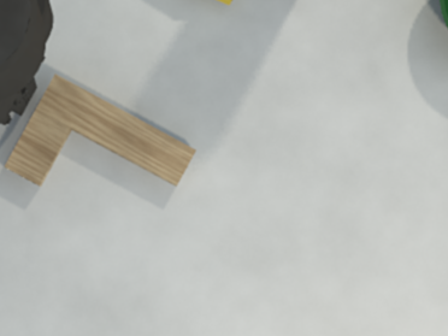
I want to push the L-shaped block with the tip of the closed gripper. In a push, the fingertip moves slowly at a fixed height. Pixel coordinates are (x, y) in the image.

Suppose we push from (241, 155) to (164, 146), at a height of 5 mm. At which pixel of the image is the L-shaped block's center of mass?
(93, 135)

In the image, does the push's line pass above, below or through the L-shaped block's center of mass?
Through it

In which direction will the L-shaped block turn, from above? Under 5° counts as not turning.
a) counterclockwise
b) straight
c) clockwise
b
